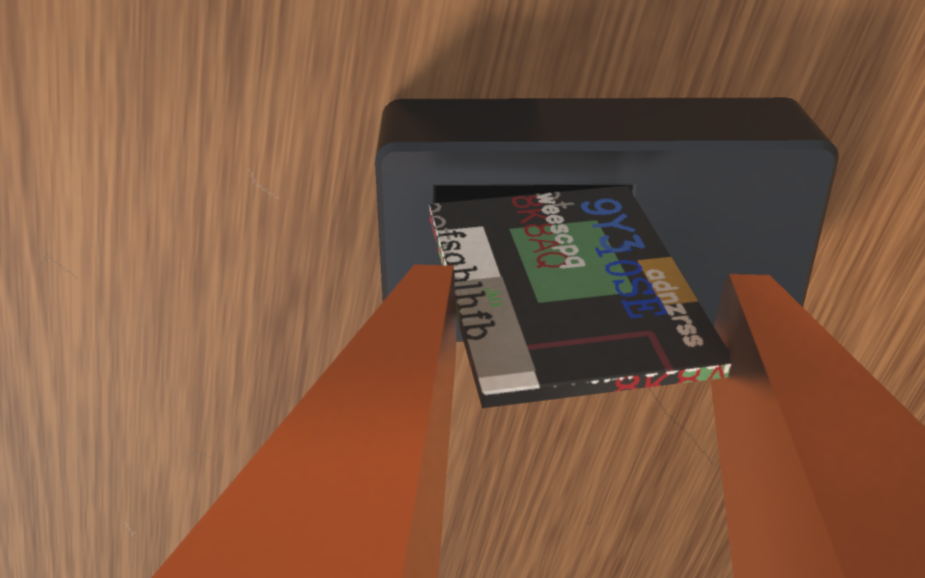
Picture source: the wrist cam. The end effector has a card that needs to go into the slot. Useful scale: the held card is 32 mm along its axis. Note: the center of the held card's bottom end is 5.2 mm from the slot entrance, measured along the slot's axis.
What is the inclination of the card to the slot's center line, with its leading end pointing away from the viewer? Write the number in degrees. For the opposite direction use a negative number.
-7
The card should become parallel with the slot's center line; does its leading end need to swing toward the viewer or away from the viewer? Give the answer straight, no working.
Away
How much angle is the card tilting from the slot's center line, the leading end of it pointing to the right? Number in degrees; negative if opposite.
-8
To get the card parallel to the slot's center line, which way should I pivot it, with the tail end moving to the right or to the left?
Left
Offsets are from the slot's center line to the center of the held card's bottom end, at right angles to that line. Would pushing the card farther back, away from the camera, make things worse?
No
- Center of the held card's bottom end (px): (529,201)
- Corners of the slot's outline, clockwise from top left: (435,186), (633,185), (631,205), (435,206)
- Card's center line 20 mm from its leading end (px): (575,305)
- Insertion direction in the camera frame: [-0.01, -0.54, 0.84]
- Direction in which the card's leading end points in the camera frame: [-0.18, -0.60, 0.78]
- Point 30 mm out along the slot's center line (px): (558,336)
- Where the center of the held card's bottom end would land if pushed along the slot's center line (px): (526,181)
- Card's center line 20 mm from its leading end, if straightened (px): (543,293)
